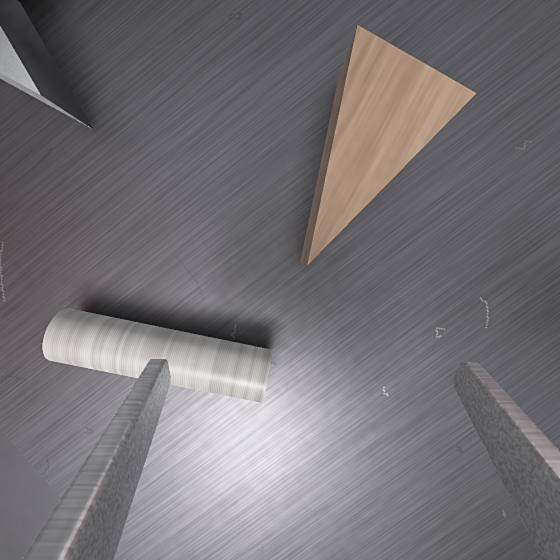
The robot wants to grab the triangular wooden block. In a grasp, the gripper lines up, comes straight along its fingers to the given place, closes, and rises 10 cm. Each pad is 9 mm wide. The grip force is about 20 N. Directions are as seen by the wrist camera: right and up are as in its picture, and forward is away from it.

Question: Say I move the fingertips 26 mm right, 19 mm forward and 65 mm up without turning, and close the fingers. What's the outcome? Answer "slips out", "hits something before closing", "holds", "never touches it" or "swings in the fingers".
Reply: holds

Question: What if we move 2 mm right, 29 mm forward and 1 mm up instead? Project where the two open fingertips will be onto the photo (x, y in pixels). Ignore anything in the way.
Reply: (202, 346) and (420, 348)

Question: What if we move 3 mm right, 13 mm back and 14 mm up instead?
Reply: (164, 320) and (498, 324)

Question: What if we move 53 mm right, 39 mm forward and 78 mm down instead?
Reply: (344, 549) and (544, 550)

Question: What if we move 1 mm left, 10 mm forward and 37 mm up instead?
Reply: (177, 233) and (436, 236)
